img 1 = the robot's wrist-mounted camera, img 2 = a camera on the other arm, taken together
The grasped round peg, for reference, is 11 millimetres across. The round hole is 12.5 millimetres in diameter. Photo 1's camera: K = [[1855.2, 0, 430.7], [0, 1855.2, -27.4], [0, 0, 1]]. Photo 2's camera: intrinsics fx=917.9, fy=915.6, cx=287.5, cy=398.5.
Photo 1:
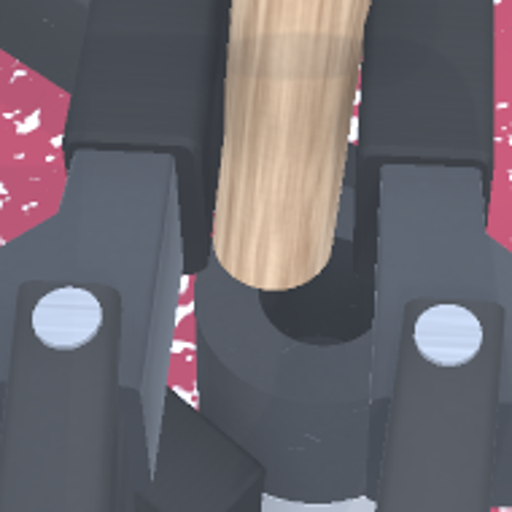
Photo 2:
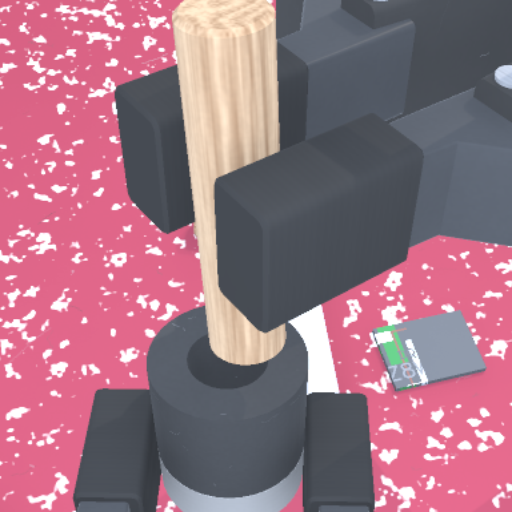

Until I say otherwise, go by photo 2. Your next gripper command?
Tilt the grasped round peg's tail end 2 deg right and 2 deg toward the camera, pivoting on its tip. Shift the grasped round peg 3 mm left and 4 mm away from the camera. Then slide it straight in.
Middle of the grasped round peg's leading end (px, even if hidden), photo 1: (272, 243)
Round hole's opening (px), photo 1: (323, 289)
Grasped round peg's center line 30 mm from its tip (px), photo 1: (297, 31)
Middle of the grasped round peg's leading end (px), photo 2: (247, 341)
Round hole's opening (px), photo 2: (227, 358)
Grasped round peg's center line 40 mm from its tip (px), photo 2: (228, 82)
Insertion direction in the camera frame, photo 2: [-0.02, 0.65, 0.76]
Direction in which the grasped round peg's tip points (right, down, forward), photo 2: [0.02, 0.68, 0.73]
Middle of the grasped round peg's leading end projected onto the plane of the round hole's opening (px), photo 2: (248, 377)
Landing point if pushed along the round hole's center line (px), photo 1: (271, 289)
